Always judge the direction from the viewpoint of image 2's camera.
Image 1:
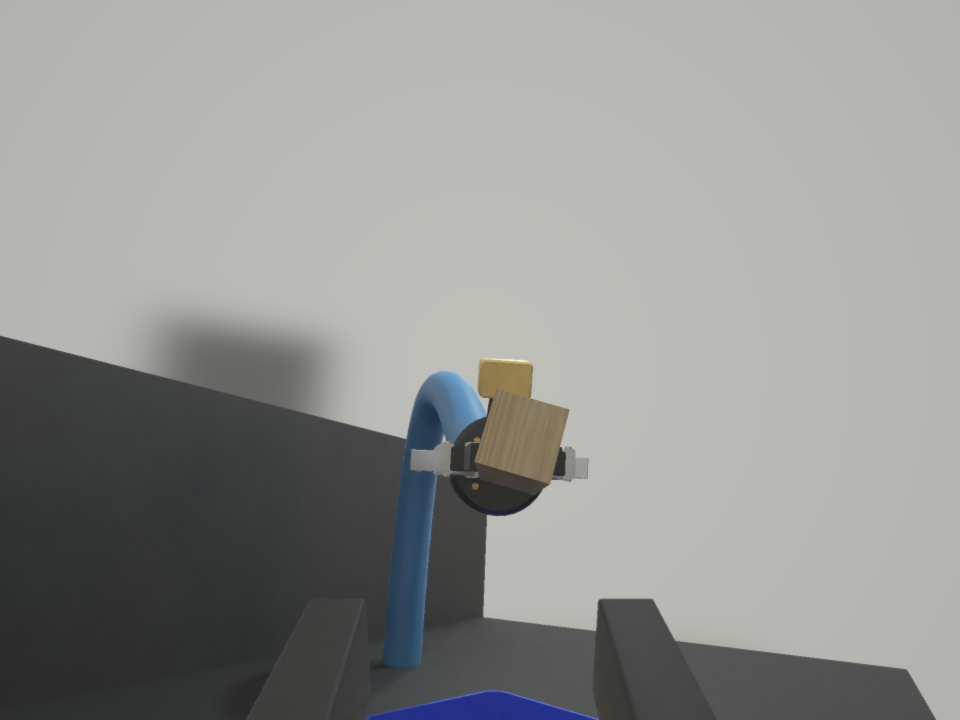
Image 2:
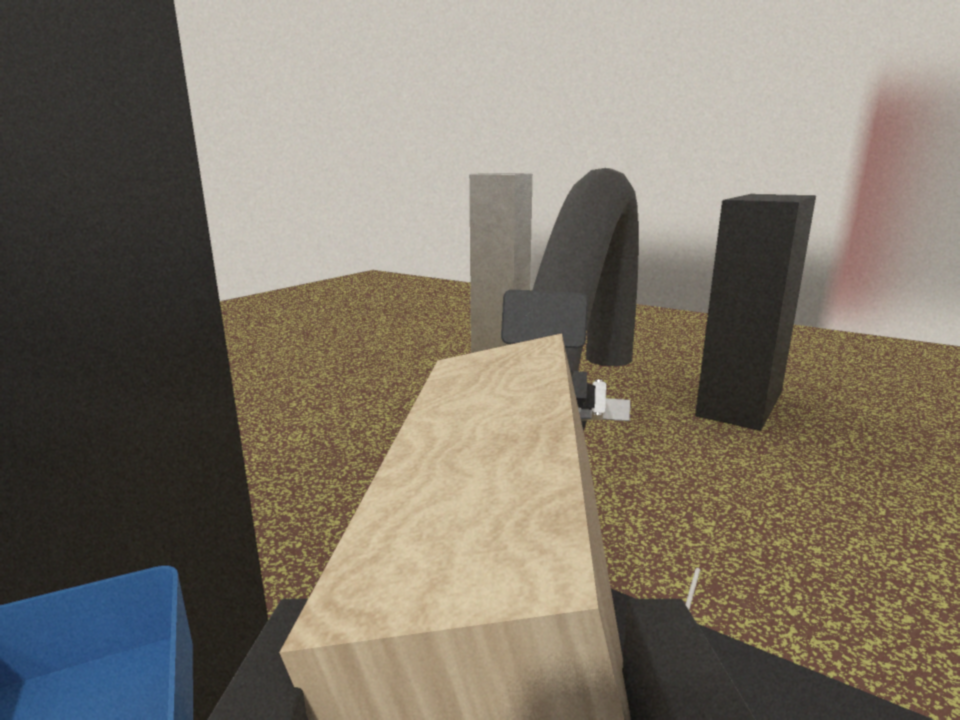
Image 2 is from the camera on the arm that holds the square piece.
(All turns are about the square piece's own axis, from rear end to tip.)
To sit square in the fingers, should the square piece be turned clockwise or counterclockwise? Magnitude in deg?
14° clockwise
